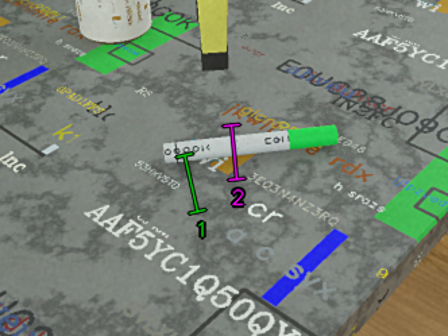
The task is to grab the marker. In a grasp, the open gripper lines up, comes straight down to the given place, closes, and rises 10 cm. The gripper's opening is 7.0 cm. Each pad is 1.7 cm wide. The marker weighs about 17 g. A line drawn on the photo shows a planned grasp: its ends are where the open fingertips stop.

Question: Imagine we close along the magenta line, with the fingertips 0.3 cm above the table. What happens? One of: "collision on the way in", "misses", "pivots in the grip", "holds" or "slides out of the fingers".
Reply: holds
